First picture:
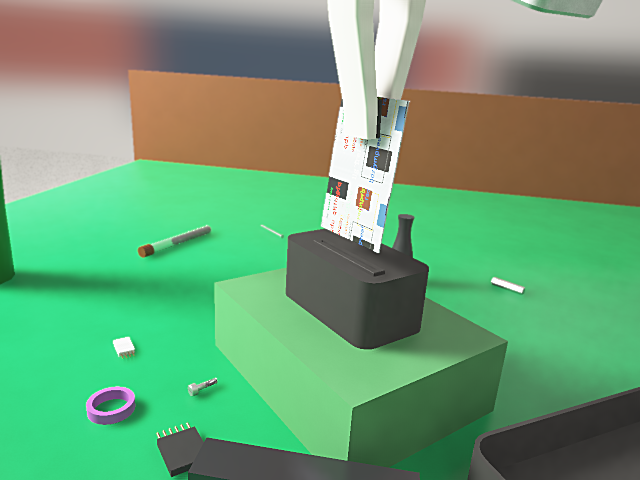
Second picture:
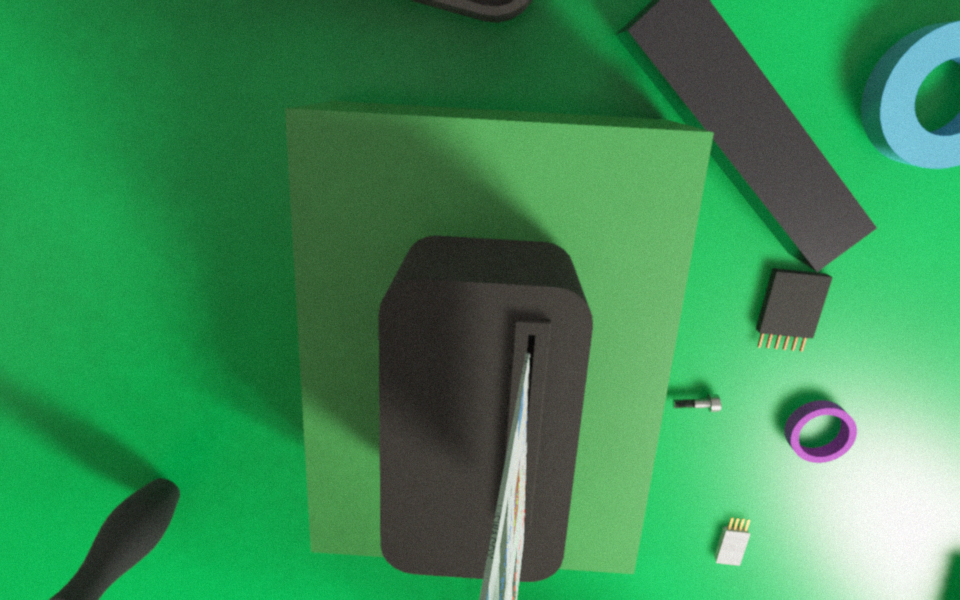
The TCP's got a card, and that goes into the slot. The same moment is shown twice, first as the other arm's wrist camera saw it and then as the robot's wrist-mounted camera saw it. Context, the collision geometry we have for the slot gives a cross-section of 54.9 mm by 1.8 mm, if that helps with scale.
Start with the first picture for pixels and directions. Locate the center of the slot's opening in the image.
(347, 254)
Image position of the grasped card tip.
(348, 239)
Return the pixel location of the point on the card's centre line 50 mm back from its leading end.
(362, 158)
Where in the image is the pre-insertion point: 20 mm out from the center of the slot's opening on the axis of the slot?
(349, 223)
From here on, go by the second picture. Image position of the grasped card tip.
(524, 452)
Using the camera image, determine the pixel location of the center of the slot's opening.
(523, 430)
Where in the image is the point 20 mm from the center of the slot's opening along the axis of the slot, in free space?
(526, 477)
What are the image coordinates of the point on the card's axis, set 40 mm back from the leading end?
(507, 575)
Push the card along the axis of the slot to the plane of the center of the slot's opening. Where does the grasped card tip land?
(523, 430)
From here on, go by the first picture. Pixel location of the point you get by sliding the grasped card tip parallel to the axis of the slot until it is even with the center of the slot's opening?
(347, 254)
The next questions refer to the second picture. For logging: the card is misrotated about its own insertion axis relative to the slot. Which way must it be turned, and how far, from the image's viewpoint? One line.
clockwise 3 degrees
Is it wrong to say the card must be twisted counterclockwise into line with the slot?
Yes
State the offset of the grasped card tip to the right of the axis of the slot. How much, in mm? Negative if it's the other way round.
0
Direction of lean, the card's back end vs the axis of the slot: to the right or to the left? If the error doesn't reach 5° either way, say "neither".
left
